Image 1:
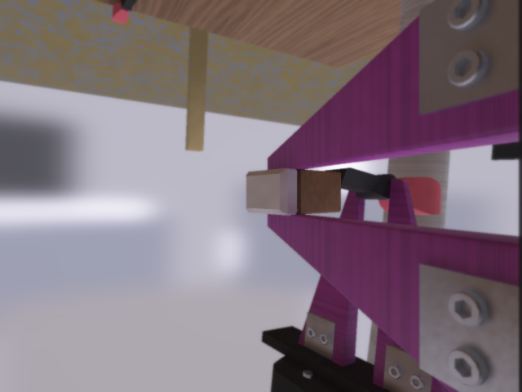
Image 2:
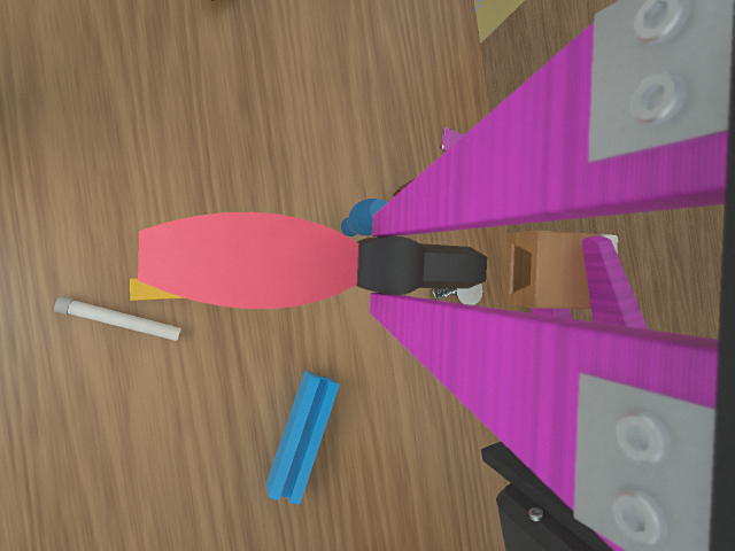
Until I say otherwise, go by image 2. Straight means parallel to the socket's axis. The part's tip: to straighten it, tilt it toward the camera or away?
Toward, by 7°.
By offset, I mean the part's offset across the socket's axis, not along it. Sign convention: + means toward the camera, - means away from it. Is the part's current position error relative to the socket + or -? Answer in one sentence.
The error is -.
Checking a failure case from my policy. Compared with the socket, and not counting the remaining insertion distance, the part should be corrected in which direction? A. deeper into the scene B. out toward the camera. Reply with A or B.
B
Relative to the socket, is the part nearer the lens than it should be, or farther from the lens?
Farther
